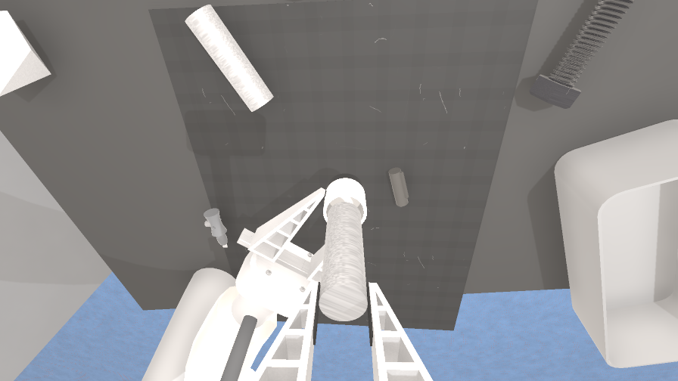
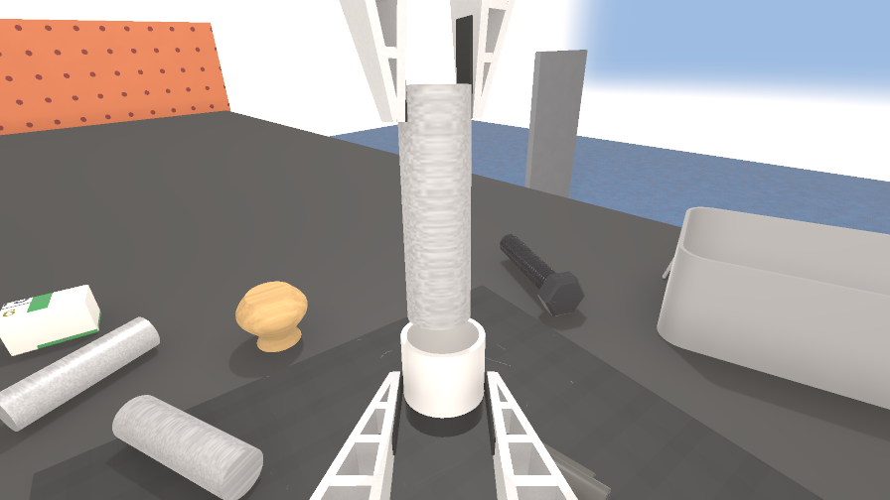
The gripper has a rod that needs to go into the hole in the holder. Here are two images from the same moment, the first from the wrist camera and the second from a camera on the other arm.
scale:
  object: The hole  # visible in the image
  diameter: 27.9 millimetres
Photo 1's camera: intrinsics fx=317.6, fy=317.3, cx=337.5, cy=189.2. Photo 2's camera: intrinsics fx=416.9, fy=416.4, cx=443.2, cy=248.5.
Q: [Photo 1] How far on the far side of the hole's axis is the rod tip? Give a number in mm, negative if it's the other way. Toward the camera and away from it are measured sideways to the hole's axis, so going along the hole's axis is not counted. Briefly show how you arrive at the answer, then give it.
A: Photo 1: tip at (344, 216), hole at (345, 212)
Photo 2: tip at (439, 314), hole at (442, 333)
Let g be the gap along the axis, d the offset away from photo 1's camera, and s the offset to the right in photo 1
s ≈ -0.5 mm
In photo 1 it looks 2.6 mm out along the axis: 0.52 g + 0.86 d = 2.6
In photo 2 it looks 7.1 mm out along the axis: 0.86 g - 0.43 d + 0.29 s = 7.1
Solving: g = 7.6 mm, d = -1.6 mm
Answer: -1.6
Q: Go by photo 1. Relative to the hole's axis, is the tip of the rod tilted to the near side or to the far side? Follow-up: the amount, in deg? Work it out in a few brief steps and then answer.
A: If it were straight, the rod would be seen about 32° from end-on
It's seen about 32° from end-on
Its back end leans 32 - 32 = 0°
Answer: 0 degrees
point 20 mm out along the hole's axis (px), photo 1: (344, 227)
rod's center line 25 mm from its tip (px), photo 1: (344, 236)
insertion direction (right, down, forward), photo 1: [0.02, -0.45, 0.89]
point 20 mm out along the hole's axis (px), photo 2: (442, 286)
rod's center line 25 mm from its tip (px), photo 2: (437, 252)
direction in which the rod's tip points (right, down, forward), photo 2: [0.02, 0.94, 0.33]
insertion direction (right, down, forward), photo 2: [0.01, 0.94, 0.33]
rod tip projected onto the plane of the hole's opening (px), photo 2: (439, 332)
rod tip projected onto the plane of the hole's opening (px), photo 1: (344, 210)
